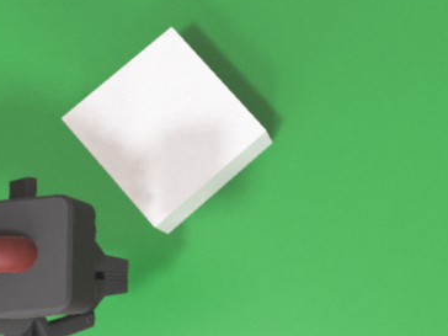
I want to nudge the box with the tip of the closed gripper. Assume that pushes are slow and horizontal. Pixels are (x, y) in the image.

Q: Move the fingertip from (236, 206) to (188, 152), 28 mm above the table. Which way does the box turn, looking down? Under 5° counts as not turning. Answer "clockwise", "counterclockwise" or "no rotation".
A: no rotation
